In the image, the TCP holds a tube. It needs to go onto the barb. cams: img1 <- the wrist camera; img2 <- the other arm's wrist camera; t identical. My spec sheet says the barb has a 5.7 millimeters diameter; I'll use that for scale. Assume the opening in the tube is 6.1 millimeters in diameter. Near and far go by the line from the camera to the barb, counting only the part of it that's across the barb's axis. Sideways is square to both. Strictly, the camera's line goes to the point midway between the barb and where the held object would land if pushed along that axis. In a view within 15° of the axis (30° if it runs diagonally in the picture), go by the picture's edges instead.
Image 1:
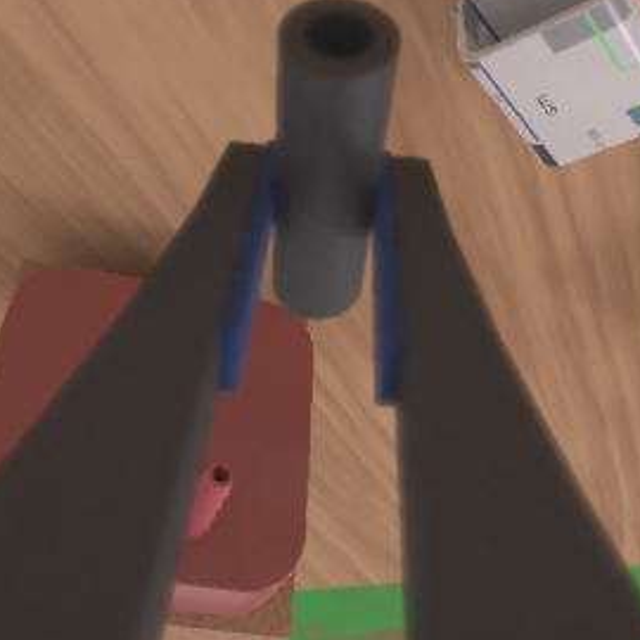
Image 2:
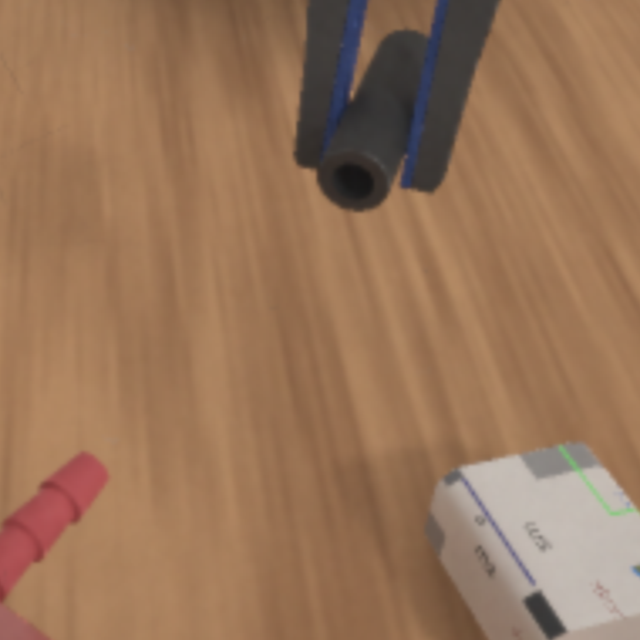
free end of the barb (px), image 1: (221, 474)
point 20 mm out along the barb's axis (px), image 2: (192, 365)
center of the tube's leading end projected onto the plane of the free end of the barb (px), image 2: (81, 455)
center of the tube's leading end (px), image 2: (352, 181)
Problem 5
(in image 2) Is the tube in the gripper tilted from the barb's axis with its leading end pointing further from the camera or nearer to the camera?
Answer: nearer
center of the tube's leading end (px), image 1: (317, 281)
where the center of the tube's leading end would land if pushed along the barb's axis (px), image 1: (211, 479)
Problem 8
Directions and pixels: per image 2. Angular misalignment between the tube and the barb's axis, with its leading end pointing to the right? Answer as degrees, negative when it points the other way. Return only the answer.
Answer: 12
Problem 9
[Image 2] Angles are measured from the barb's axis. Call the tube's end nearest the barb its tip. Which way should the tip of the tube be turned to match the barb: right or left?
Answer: Left
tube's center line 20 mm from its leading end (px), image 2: (384, 111)
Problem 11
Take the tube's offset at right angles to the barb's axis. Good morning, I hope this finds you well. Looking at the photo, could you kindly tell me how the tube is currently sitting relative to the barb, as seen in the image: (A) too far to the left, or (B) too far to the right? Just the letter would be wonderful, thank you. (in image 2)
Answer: A
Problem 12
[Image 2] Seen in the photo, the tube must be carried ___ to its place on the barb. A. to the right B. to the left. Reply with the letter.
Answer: A
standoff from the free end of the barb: 63 mm
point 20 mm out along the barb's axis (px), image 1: (247, 426)
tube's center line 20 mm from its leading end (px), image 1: (327, 168)
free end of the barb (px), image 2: (92, 468)
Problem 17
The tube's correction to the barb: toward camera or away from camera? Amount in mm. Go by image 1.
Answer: Away from camera, 2 mm.
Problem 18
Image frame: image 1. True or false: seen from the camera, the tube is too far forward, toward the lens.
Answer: True
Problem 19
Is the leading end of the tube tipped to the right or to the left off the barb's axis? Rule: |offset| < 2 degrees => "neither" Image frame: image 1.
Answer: right
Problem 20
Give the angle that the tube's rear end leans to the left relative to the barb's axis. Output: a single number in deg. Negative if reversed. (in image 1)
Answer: 13
